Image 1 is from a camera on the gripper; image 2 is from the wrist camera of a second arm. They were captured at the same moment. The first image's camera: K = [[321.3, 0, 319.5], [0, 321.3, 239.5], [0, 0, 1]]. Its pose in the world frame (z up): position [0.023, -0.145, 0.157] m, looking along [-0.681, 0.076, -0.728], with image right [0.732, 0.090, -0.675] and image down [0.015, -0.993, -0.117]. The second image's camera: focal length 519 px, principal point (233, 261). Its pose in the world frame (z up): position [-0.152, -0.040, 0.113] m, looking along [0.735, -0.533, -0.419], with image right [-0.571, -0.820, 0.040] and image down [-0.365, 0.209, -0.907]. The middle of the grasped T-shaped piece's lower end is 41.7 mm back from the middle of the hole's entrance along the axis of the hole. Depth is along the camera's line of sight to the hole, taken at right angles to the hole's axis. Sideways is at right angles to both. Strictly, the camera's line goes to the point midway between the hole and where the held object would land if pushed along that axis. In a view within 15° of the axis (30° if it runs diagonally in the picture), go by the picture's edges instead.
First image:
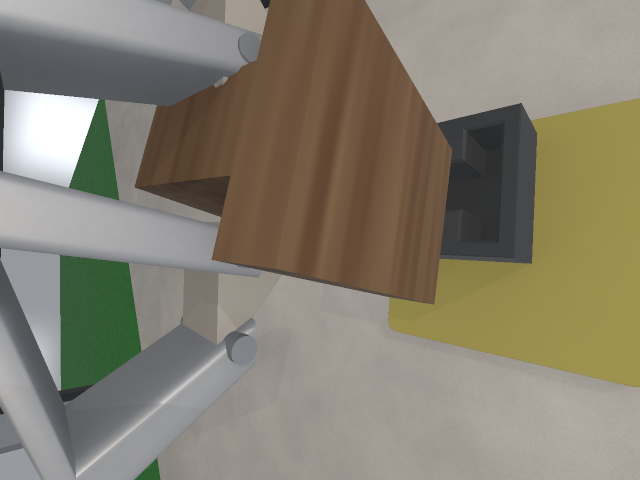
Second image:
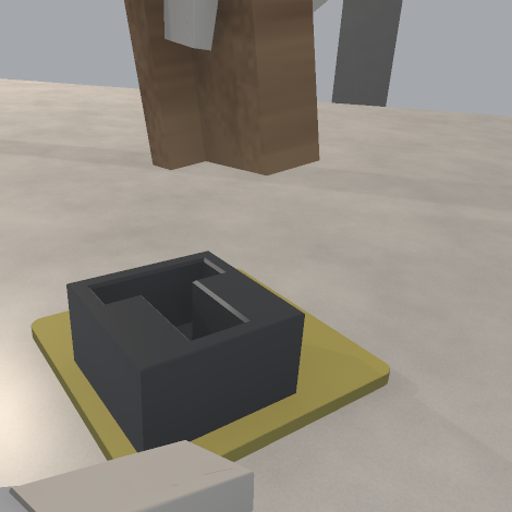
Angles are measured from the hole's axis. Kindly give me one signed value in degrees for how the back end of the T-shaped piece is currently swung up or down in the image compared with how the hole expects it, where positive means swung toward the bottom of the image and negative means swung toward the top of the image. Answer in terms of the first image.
-8°
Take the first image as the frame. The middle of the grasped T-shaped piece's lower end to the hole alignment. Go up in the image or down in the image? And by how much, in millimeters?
Up, 20 mm
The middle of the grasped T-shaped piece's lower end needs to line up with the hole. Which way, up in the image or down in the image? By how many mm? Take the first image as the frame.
Up, 20 mm
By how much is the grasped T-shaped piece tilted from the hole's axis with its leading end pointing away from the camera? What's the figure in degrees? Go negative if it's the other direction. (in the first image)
3
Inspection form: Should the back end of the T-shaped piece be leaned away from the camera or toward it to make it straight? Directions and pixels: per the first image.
The back end should be leaned 3° away from the camera.
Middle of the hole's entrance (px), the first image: (439, 186)
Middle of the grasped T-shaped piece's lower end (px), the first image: (372, 223)
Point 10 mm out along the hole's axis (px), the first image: (428, 180)
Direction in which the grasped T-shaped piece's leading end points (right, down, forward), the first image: [0.58, 0.23, 0.78]
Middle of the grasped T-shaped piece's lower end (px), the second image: (247, 158)
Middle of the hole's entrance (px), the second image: (181, 297)
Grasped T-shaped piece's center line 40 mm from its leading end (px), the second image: (232, 8)
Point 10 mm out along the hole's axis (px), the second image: (181, 268)
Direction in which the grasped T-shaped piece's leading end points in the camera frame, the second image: [0.11, 0.91, 0.40]
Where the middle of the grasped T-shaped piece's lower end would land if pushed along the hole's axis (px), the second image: (241, 284)
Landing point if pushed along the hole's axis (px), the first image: (430, 239)
